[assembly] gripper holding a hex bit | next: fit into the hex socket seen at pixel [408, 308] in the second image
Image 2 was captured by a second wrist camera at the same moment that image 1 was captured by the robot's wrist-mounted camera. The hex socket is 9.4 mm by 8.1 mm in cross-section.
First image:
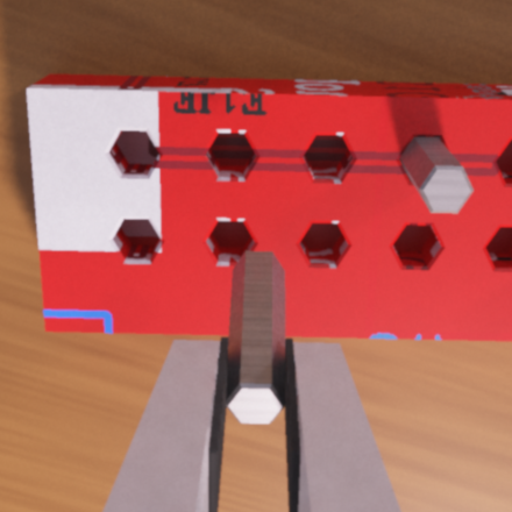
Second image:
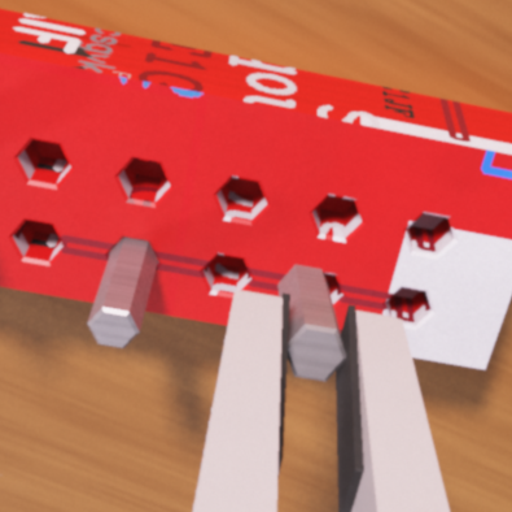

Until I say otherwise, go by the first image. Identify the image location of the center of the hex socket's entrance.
(133, 153)
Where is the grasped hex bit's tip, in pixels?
(258, 268)
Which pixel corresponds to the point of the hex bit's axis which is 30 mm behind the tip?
(255, 386)
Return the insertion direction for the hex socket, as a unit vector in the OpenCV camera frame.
[0.00, -0.42, 0.91]
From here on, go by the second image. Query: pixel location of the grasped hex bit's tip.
(304, 287)
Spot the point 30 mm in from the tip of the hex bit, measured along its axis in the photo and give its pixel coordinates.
(314, 344)
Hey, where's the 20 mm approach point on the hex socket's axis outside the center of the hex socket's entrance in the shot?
(416, 369)
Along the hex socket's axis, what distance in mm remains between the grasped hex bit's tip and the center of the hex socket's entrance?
23 mm
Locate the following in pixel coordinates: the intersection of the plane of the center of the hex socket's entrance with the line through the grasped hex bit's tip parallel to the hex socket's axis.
(305, 223)
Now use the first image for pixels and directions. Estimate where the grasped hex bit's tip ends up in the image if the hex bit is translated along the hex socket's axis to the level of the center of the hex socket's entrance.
(259, 231)
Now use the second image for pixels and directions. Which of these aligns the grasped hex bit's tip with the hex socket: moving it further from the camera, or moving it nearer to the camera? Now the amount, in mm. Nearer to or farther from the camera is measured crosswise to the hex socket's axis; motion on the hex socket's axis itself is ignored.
further, 20 mm
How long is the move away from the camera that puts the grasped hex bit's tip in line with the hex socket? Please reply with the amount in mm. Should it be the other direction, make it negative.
20
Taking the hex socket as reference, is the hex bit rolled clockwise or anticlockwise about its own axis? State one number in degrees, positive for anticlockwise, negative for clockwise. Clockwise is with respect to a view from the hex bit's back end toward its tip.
0
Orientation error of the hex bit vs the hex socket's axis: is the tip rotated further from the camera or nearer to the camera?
further
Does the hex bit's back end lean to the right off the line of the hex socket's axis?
yes
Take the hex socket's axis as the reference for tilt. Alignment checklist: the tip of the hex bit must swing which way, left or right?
right
